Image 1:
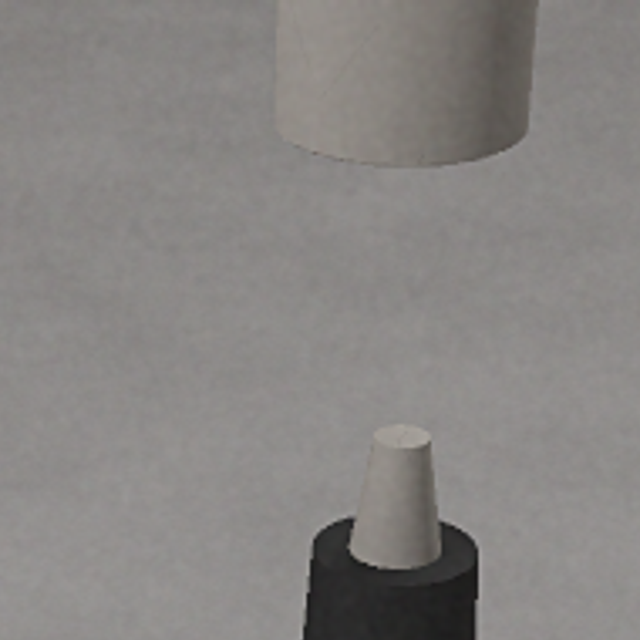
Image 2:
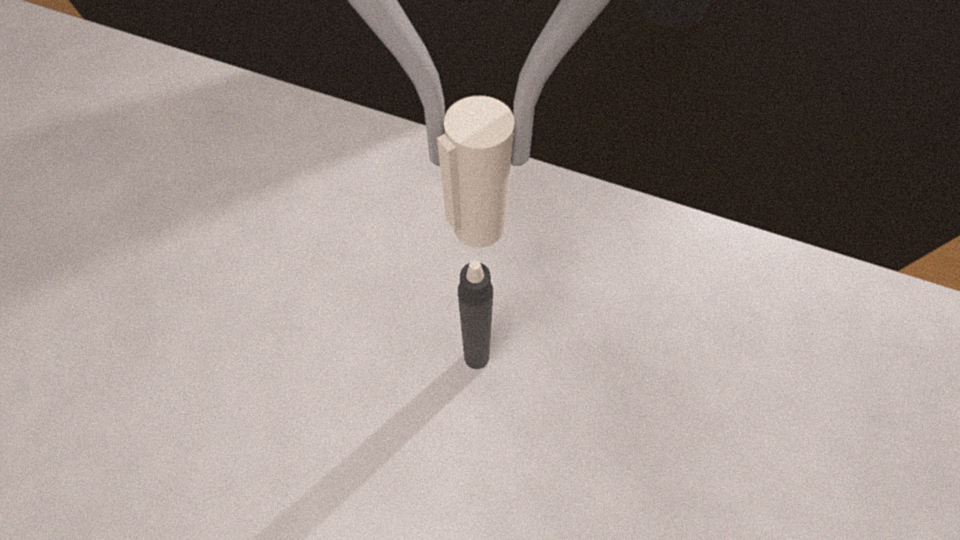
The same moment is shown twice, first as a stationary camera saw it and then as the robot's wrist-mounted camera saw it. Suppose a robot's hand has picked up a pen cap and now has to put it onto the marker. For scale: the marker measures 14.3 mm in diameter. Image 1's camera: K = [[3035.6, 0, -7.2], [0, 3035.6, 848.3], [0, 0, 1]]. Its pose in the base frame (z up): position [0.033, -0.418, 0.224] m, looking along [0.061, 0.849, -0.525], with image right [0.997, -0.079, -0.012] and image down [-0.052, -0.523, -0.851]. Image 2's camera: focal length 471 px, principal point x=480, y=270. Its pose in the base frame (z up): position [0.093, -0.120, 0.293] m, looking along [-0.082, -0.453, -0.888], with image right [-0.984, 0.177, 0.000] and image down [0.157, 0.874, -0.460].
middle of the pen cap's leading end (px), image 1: x=400, y=126
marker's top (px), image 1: x=402, y=436
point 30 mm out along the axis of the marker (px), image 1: x=427, y=48
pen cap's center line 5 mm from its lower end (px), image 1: x=404, y=57
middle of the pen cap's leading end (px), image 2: x=479, y=225
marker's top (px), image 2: x=474, y=264
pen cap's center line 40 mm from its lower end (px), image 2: x=479, y=146
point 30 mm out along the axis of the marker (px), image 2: x=474, y=223
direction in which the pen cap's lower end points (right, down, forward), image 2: [0.00, 0.46, 0.89]
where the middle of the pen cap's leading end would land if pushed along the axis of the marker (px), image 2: x=479, y=259
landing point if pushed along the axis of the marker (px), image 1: x=380, y=447
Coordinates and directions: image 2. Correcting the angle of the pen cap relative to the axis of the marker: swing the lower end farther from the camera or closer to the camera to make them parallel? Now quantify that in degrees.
0°
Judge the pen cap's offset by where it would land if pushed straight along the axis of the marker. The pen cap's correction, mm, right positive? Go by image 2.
-1.7 mm
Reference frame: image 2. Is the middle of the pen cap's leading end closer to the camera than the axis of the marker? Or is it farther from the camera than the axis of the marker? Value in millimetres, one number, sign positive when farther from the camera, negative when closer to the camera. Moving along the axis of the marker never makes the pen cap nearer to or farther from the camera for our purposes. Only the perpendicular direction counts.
2.1
